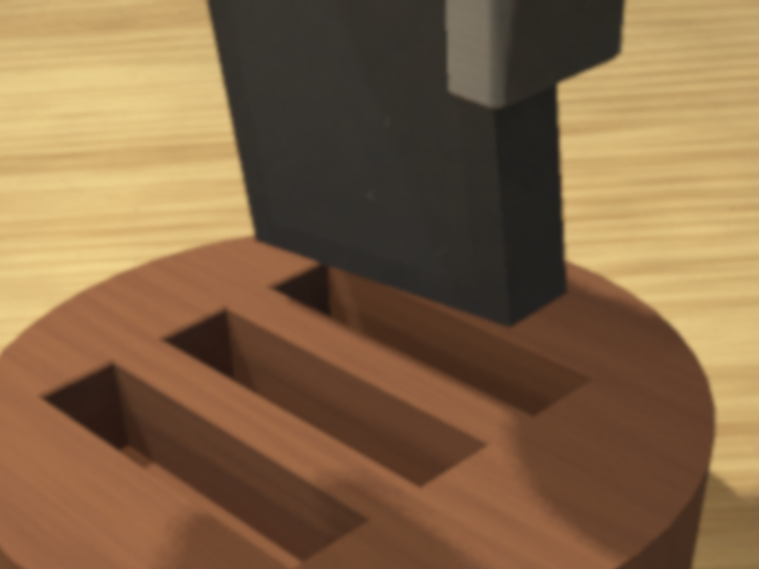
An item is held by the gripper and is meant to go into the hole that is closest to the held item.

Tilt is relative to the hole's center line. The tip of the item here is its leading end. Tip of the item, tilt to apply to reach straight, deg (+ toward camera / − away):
-2°

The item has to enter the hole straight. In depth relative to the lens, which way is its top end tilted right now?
Away from the lens

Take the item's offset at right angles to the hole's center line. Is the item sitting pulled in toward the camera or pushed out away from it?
Pulled in toward the camera, 4.0 mm.

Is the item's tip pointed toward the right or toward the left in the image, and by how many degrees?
Toward the right, 6°

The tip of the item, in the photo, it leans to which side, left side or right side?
right

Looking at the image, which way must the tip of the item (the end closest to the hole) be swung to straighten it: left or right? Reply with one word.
left

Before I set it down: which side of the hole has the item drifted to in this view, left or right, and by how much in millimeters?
Left, 3.5 millimeters

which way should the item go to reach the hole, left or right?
right

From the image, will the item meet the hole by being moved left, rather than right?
No
